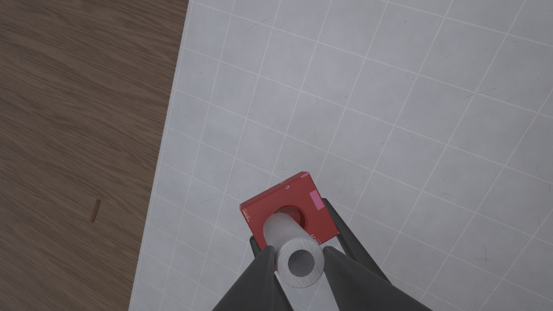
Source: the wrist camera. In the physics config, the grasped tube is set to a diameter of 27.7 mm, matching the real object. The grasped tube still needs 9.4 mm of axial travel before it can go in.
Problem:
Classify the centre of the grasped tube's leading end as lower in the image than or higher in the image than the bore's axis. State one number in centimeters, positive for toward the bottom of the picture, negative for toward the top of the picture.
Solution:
0.23
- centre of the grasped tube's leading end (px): (279, 229)
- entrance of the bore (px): (289, 223)
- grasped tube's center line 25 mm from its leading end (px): (284, 237)
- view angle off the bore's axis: 15.7 deg
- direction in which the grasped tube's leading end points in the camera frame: [-0.15, 0.03, 0.99]
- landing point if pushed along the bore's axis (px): (278, 227)
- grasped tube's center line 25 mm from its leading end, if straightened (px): (284, 237)
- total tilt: 0.0 deg
